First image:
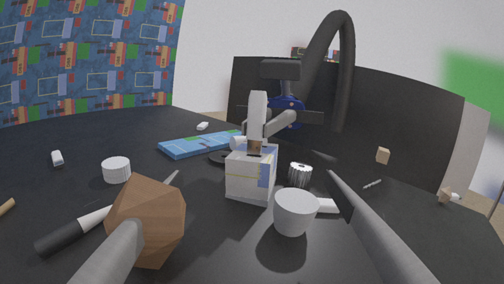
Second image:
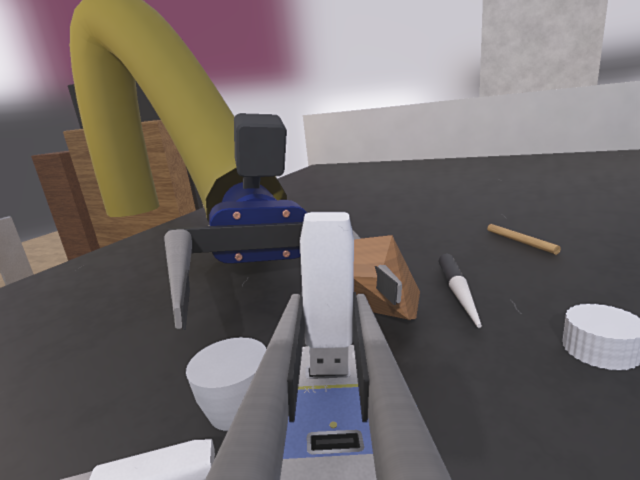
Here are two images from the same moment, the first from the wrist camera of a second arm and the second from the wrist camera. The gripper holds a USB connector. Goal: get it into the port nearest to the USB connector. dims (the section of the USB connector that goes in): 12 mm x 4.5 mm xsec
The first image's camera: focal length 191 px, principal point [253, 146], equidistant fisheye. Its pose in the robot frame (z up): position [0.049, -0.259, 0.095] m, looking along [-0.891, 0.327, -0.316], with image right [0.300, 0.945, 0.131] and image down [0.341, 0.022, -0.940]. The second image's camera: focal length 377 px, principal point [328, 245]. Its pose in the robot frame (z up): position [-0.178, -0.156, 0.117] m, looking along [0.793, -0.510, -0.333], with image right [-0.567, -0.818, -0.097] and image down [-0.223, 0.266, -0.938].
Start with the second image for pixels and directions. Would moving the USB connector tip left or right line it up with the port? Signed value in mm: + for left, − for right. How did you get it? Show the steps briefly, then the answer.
Tip at [329, 370], port at [327, 371]
Gap along the axis ≈ 1.4 mm
Pushed straight in, it lands at [329, 373]
Its miss has a component of 1.3 px right
Scale that way ≈ 3.11 px/mm
Offset = 1.3 / 3.11 = 0.4 mm
Final answer: 0.4

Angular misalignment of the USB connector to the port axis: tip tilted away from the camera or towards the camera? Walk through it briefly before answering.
If it were straight, the USB connector would be seen about 52° from end-on
It's seen about 48° from end-on
Its rear end leans 52 - 48 = 4° towards the camera, so its tip points away from the camera
Final answer: Away

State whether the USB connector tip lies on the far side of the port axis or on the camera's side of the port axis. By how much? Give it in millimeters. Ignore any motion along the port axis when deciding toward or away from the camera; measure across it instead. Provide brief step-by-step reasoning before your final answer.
The second image: tip at [329, 370], port at [327, 371]
The first image: tip at [253, 153], port at [253, 155]
Let g be the gap along the axis, d the offset away from the second image's camera, and s the offset to the right in the second image
s ≈ 0.4 mm
In the second image it looks 0.3 mm out along the axis: 0.79 g + 0.61 d = 0.3
In the first image it looks 1.8 mm out along the axis: 0.94 g - 0.33 d + 0.09 s = 1.8
Solving: g = 1.4 mm, d = -1.3 mm
Final answer: Camera's side, 1.3 mm

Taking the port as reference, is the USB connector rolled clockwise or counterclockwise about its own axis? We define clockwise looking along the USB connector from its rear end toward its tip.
Clockwise
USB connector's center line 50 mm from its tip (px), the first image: [258, 93]
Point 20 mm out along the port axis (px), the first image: [254, 132]
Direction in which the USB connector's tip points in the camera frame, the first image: [-0.07, 0.97, 0.23]
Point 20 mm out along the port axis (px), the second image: [327, 316]
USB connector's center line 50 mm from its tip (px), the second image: [326, 222]
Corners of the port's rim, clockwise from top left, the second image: [308, 367], [346, 365], [347, 375], [308, 377]
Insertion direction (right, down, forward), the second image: [0.00, 0.94, 0.33]
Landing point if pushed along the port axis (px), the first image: [253, 155]

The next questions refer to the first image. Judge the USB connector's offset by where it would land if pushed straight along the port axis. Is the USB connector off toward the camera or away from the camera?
away from the camera
